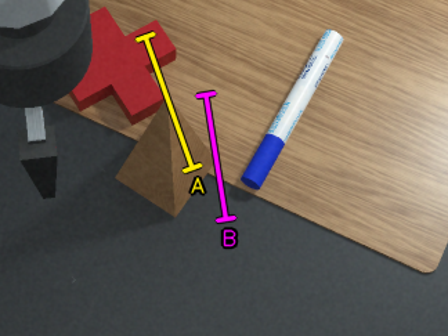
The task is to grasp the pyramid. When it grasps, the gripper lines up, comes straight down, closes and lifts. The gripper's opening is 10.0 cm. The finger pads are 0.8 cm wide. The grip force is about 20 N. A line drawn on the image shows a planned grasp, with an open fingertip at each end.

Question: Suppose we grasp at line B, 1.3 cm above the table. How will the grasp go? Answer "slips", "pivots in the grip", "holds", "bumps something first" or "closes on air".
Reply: bumps something first
